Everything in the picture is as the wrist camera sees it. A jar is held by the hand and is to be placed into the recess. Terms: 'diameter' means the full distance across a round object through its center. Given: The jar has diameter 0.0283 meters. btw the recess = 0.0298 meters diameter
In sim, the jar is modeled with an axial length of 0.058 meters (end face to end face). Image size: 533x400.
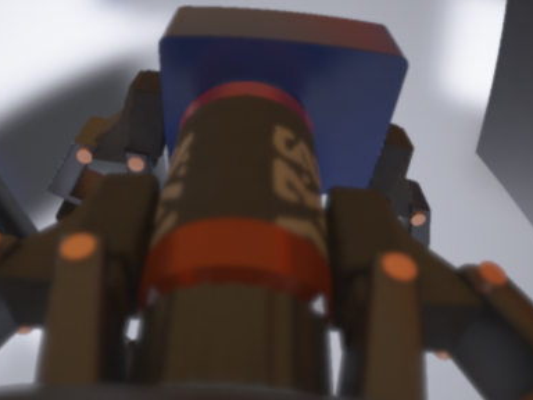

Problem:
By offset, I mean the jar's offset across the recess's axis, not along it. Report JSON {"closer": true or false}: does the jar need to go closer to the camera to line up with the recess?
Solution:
{"closer": false}
